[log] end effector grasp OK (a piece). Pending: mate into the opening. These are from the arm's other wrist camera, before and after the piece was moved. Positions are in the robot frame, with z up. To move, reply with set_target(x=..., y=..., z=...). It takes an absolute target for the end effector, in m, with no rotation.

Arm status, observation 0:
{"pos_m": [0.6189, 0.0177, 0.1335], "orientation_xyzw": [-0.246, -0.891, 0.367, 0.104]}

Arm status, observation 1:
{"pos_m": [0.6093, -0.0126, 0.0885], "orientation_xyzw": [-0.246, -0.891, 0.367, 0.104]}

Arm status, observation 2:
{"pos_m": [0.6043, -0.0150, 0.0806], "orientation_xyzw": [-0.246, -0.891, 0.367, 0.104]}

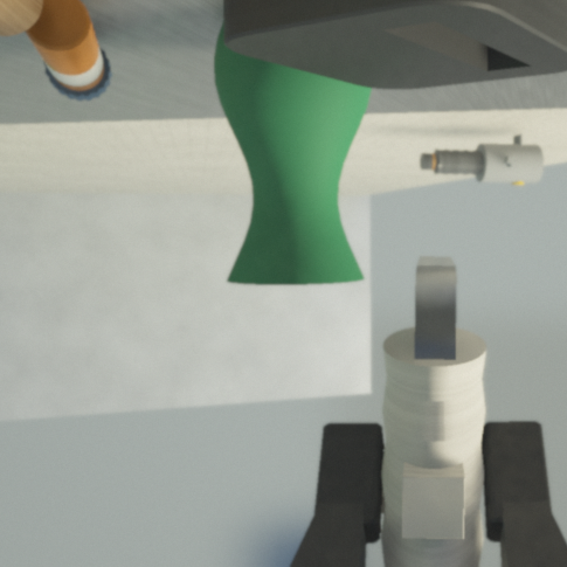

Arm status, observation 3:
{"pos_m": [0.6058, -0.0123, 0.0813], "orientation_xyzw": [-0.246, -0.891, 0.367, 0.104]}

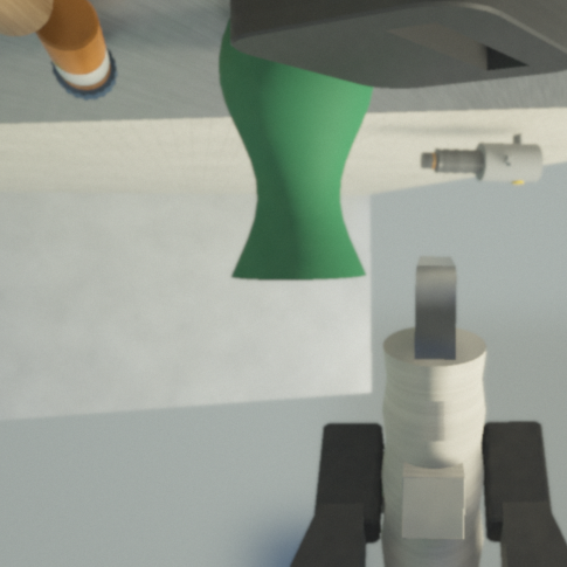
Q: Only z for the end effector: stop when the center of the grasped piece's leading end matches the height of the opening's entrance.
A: set_target(x=0.6058, y=-0.0123, z=0.0474)

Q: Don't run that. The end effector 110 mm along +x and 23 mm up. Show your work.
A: Now at [0.6058, -0.0123, 0.0813]
Move by [0.1100, 0.0000, 0.0230]
x: 0.6058 + 0.1100 = 0.7158
y: -0.0123 + 0.0000 = -0.0123
z: 0.0813 + 0.0230 = 0.1043
=> set_target(x=0.7158, y=-0.0123, z=0.1043)

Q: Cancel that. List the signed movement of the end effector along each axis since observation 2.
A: [0.0015, 0.0027, 0.0007]
